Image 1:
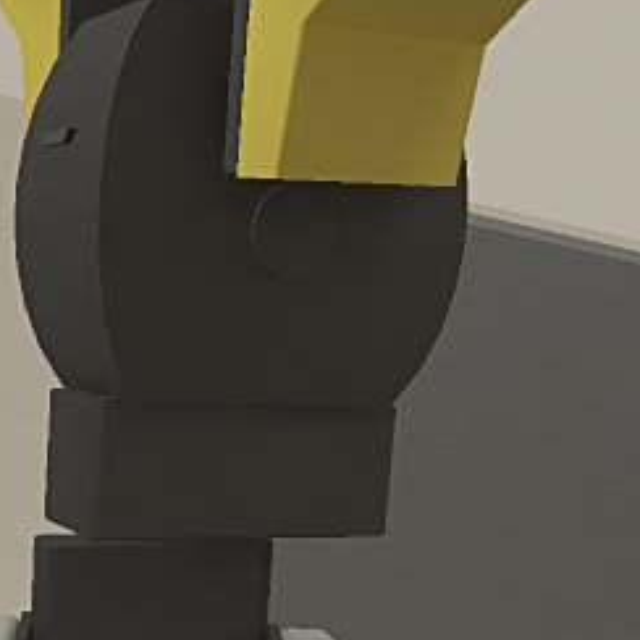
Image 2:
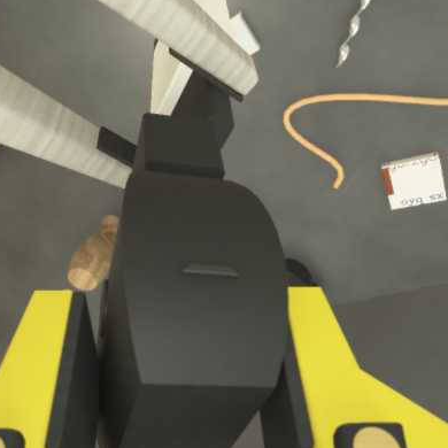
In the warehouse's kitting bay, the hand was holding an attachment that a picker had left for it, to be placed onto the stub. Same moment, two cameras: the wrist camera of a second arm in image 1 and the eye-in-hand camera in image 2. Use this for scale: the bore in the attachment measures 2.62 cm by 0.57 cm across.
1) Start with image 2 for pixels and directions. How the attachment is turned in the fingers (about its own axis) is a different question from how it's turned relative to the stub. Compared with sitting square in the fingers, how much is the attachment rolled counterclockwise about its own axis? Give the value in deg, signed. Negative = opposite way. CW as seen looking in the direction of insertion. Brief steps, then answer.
Across its leading end, its midline runs from (129, 181) to (194, 188)
Square in the fingers, that would run from (129, 187) to (195, 183)
So it's rolled about 13° clockwise
Final answer: -13

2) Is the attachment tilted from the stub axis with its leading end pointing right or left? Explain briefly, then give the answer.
Leading end at (162, 185)
30 mm back along its center line: (172, 311)
If it were straight, that would be at (160, 304)
The difference has a component of 12.2 px right
At about 6.29 px/mm, that's 12.2 / 6.29 = 1.9 mm
Its back end leans asin(1.9 / 30) = 4° that way, so its leading end points left
Final answer: Left

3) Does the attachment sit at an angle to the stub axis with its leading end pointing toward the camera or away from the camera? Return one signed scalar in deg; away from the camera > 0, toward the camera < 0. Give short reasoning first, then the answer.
If it were straight, the attachment would be seen about 39° from end-on
It's seen about 42° from end-on
Its back end leans 42 - 39 = 3° away from the camera, so its leading end points toward the camera
Final answer: -3

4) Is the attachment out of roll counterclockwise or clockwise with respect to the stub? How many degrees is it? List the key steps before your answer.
Across its leading end, its midline runs from (129, 181) to (194, 188)
Matched to the stub, that would run from (131, 176) to (192, 193)
So it's rolled about 12° counterclockwise
Final answer: Counterclockwise, 12°

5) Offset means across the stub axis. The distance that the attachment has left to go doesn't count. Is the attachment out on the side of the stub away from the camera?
Yes

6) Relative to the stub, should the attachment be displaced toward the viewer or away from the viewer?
Toward the viewer

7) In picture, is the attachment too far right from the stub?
No
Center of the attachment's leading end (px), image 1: (215, 527)
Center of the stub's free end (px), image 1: (154, 539)
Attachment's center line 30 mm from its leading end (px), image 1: (236, 233)
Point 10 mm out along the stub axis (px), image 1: (160, 447)
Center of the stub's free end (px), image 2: (195, 166)
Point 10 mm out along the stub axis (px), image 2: (197, 199)
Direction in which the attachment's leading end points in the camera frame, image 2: [-0.08, -0.71, 0.70]
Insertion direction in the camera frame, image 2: [-0.01, -0.67, 0.74]
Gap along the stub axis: 2.6 mm
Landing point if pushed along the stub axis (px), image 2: (162, 177)
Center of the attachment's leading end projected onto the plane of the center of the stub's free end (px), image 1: (213, 551)

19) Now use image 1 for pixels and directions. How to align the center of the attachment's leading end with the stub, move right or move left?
Left

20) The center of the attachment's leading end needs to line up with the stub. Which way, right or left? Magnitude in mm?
Left, 6.3 mm
